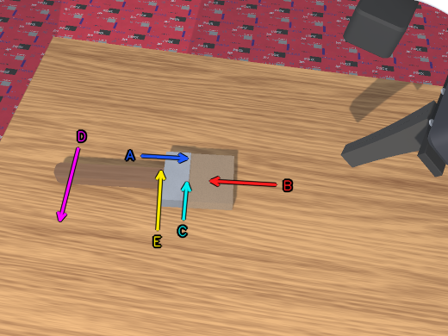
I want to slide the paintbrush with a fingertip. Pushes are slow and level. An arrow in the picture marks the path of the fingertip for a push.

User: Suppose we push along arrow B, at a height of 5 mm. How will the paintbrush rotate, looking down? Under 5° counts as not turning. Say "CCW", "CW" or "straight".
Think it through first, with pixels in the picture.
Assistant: The push goes from (275, 184) to (211, 181).
In the picture, it goes mostly left.
The center of mass is at (166, 178).
The push's line passes through the center of mass.
Pushing left, through the center of mass, slides it with almost no turn.
Answer: straight
